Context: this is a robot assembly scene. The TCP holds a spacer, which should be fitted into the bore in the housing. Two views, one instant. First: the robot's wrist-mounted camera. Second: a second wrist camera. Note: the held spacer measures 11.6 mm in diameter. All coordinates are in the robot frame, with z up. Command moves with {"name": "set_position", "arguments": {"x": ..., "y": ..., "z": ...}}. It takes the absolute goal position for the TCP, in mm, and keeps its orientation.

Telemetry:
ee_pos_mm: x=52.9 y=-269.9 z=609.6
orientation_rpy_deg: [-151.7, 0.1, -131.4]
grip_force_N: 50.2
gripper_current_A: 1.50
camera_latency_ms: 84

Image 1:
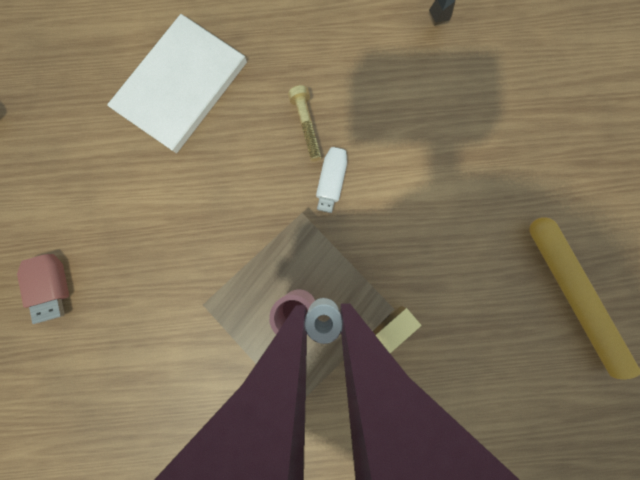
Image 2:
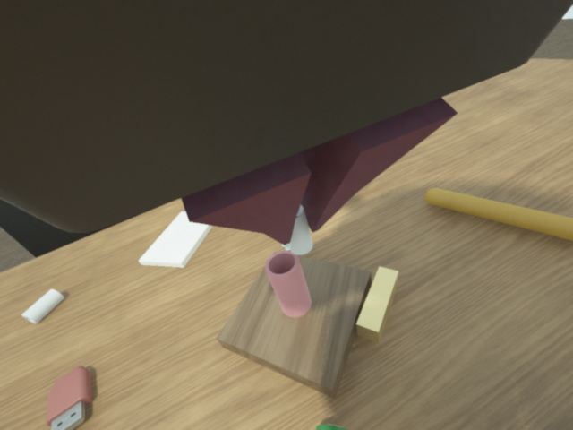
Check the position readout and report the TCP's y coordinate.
-269.9 mm
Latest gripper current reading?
1.50 A
